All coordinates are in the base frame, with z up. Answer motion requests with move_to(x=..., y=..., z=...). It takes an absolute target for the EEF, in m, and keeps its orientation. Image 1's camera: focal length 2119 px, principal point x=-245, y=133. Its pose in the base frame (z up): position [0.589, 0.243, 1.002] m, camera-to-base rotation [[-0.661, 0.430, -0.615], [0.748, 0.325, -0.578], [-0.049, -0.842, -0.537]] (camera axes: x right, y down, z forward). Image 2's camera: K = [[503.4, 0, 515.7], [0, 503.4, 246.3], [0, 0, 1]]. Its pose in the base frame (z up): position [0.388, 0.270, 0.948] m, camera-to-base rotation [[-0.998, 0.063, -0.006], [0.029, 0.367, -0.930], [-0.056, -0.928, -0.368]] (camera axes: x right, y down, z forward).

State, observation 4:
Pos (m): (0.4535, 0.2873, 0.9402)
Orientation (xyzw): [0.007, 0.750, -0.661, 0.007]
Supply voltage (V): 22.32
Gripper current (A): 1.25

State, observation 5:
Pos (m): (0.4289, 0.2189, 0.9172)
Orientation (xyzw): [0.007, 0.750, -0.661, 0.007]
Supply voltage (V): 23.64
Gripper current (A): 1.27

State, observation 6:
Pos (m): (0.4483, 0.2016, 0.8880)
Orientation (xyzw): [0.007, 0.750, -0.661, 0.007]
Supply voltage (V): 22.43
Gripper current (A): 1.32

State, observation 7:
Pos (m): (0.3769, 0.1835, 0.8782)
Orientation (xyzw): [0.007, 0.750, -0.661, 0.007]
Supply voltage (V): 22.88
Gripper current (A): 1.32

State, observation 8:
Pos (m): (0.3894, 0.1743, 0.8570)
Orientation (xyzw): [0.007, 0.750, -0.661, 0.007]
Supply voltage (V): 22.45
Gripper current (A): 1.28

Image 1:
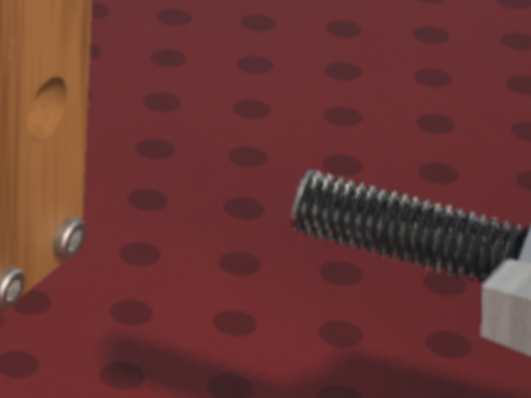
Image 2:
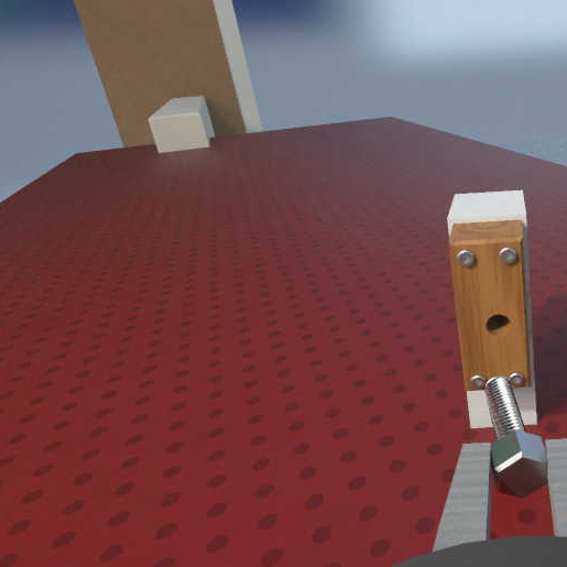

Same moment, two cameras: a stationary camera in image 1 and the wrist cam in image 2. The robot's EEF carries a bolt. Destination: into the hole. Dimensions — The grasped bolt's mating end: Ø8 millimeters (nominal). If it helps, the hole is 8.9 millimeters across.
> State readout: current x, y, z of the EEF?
(0.3894, 0.1743, 0.8570)
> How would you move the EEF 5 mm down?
move_to(x=0.3894, y=0.1743, z=0.8520)
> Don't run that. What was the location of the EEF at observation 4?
(0.4535, 0.2873, 0.9402)
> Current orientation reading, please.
[0.007, 0.750, -0.661, 0.007]
